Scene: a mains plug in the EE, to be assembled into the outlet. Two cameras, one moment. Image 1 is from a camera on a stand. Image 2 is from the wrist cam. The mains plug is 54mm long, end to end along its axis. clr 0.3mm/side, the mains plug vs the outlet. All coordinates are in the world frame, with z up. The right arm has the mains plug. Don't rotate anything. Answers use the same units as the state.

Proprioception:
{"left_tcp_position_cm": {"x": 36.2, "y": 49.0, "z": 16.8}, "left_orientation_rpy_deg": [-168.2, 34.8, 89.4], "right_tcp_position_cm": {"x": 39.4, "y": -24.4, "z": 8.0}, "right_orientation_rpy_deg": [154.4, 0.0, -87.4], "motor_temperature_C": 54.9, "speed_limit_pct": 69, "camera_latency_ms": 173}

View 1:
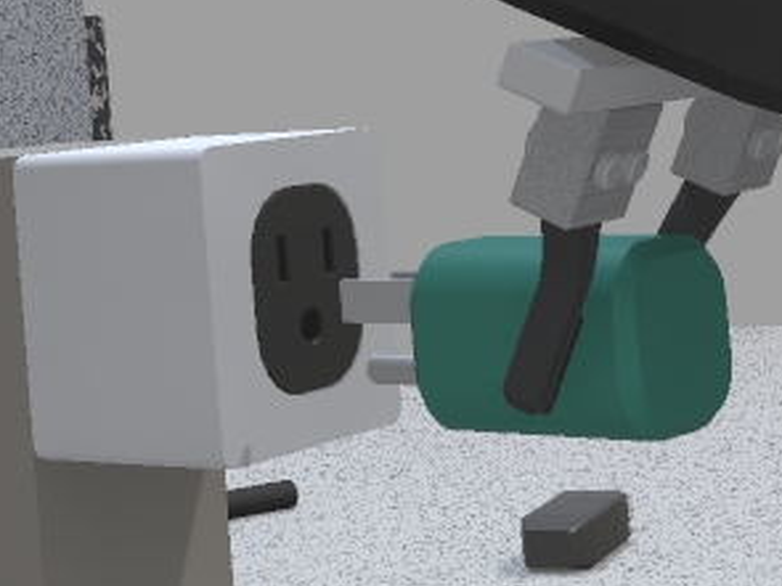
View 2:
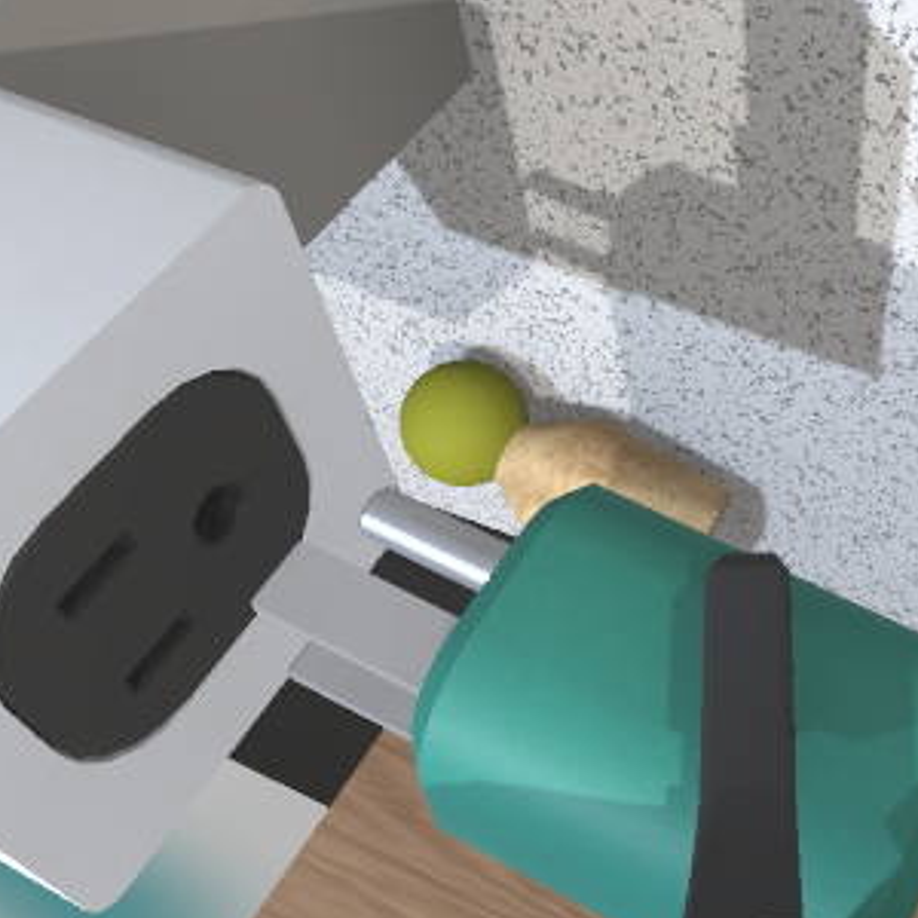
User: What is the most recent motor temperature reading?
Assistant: 54.9 C

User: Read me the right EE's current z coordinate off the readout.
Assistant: 8.0
